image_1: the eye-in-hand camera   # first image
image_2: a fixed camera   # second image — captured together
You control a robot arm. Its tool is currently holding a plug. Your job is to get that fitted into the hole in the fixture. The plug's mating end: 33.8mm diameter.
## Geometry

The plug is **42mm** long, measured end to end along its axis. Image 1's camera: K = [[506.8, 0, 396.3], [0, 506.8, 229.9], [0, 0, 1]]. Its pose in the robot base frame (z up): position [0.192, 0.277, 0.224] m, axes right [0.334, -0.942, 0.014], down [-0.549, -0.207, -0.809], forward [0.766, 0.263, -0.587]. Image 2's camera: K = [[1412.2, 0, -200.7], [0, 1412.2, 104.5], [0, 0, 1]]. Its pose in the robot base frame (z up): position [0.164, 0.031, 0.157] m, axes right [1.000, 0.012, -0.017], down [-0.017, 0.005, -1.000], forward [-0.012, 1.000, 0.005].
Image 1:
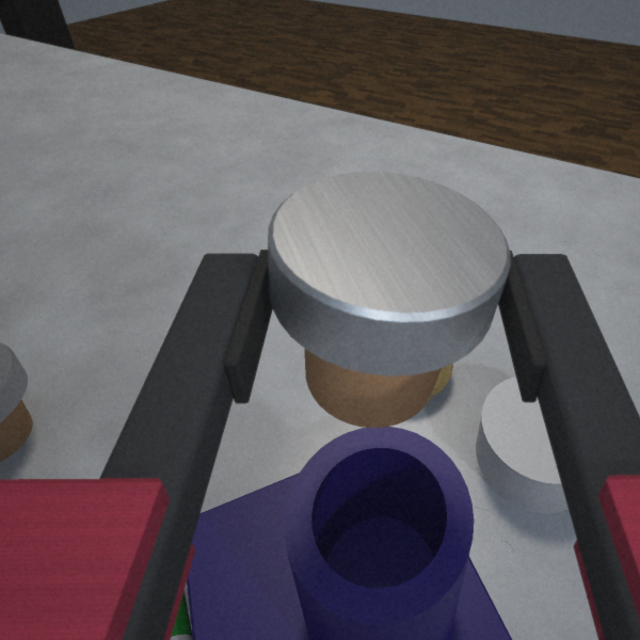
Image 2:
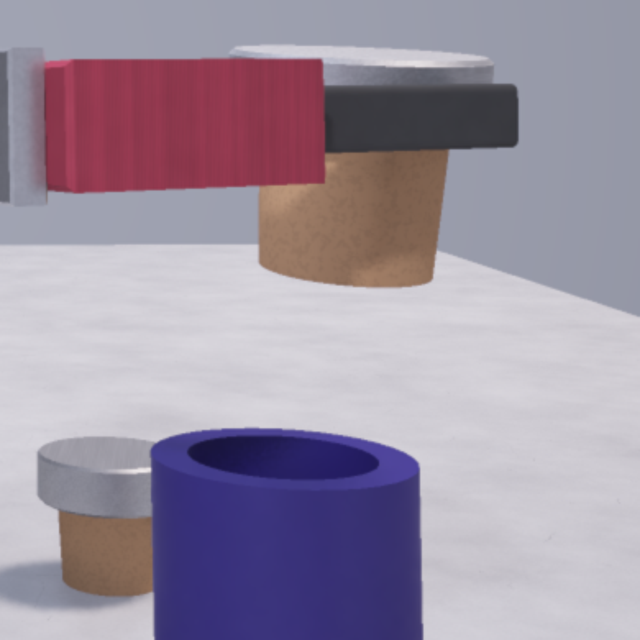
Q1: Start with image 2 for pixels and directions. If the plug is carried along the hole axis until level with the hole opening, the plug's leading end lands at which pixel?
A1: (347, 445)
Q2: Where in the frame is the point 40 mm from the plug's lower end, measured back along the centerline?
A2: (356, 64)
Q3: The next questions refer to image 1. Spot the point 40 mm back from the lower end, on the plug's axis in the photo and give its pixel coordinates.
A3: (390, 239)
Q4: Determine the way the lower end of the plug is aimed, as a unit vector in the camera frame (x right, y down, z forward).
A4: [-0.13, 0.81, 0.58]
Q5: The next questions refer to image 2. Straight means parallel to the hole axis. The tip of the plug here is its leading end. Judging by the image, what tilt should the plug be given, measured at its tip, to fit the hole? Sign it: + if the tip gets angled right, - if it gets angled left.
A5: 4°
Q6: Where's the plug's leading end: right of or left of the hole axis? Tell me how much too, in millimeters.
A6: right, 12.0 mm
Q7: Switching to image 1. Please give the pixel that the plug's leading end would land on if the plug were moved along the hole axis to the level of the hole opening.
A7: (373, 447)
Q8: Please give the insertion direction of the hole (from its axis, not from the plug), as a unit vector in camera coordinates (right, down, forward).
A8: [-0.01, 0.81, 0.59]
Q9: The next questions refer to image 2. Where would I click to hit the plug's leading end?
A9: (344, 269)
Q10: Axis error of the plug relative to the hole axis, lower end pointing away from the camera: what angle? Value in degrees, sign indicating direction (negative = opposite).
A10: 5
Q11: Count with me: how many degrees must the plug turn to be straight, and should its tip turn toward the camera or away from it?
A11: 5 degrees, toward the camera.
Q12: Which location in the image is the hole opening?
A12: (281, 456)
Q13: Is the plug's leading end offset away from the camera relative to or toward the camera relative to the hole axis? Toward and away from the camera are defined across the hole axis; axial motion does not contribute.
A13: away
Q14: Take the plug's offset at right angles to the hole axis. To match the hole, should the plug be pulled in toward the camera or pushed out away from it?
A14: Pulled in
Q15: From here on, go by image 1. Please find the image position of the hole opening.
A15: (379, 510)
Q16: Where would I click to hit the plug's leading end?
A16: (371, 369)
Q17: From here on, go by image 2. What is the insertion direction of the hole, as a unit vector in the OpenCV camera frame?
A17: [0.02, 1.00, -0.01]
